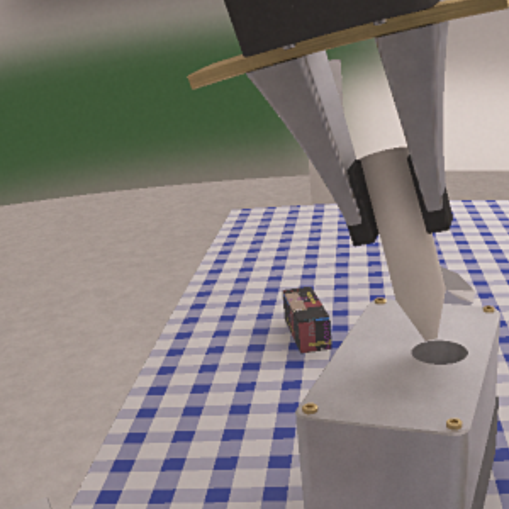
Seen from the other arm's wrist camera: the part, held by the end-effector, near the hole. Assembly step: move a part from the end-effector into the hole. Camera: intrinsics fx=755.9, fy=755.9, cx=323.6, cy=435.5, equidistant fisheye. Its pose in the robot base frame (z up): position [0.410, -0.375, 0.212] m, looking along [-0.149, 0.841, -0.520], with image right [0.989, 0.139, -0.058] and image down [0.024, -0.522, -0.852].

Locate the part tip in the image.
(431, 339)

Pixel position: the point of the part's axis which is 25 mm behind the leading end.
(416, 279)

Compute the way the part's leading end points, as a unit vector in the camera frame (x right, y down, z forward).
[0.25, 0.95, 0.21]

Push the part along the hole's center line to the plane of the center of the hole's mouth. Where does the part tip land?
(431, 350)

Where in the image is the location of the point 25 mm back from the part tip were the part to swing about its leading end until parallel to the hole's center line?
(431, 281)

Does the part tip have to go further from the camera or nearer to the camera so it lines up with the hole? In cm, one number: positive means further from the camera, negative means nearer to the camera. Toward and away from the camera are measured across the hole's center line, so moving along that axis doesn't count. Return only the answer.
-0.18

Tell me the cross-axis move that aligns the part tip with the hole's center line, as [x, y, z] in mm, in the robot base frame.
[3.5, -1.8, 0.0]

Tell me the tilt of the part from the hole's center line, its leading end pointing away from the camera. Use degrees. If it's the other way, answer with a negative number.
-17

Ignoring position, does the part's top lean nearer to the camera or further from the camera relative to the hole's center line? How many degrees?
17° further

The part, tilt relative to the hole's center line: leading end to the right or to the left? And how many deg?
13° right

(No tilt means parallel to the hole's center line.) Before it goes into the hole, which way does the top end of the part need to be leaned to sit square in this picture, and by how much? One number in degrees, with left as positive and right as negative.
-13°

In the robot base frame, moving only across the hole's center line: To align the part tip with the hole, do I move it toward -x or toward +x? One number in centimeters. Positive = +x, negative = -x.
0.35

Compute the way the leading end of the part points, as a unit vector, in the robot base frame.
[0.23, -0.28, -0.93]

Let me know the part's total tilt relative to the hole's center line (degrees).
21
